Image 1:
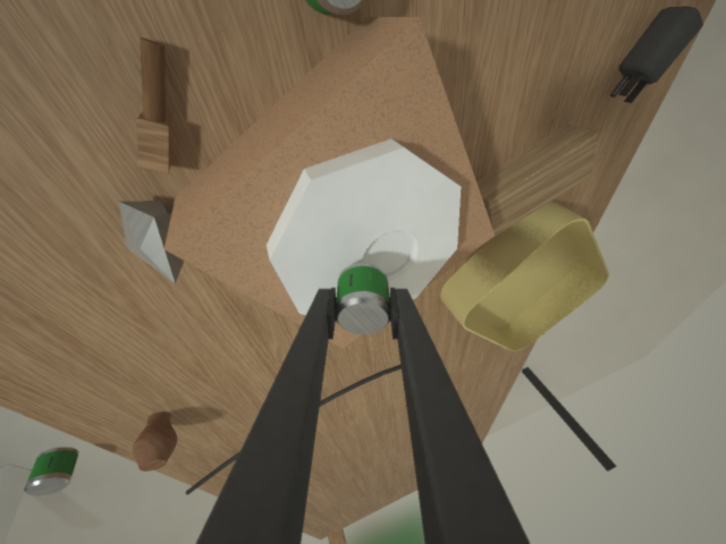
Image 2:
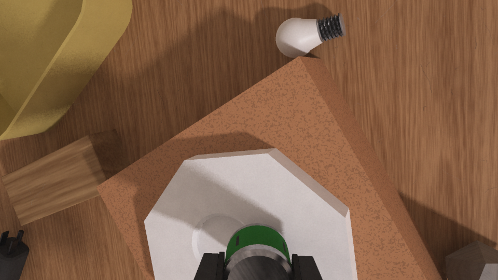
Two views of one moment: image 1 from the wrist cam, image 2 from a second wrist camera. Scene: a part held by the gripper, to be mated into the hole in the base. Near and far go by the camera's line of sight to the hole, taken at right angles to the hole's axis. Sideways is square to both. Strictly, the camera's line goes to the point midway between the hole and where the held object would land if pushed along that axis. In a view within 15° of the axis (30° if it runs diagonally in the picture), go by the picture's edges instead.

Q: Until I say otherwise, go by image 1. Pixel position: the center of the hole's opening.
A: (390,257)
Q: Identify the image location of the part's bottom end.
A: (363,280)
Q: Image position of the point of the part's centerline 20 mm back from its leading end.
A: (363,304)
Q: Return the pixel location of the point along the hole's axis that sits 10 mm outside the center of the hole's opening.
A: (397,267)
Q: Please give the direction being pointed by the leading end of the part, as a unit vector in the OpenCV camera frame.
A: [0.00, -0.66, 0.75]
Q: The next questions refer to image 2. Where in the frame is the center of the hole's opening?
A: (224,248)
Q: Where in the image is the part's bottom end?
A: (257,250)
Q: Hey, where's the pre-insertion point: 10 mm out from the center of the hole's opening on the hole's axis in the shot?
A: (215,256)
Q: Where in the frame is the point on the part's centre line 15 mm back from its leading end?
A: (257,265)
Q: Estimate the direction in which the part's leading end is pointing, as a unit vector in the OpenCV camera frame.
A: [0.00, -0.19, 0.98]
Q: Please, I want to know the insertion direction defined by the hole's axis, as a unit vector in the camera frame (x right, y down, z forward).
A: [0.36, -0.17, 0.92]
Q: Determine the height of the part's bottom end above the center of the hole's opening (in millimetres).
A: 6.6
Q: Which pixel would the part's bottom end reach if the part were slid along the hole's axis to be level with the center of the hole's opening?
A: (261,244)
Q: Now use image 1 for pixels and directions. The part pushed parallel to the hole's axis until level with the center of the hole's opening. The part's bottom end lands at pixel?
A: (359,273)
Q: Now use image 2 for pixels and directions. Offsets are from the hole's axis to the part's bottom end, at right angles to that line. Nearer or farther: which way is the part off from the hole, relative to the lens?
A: Nearer
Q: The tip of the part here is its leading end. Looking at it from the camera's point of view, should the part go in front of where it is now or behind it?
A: behind
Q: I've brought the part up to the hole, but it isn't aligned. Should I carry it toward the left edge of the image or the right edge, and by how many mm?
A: The left edge, 13.1 mm
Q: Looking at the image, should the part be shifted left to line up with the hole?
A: Yes
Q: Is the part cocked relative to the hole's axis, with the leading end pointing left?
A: Yes
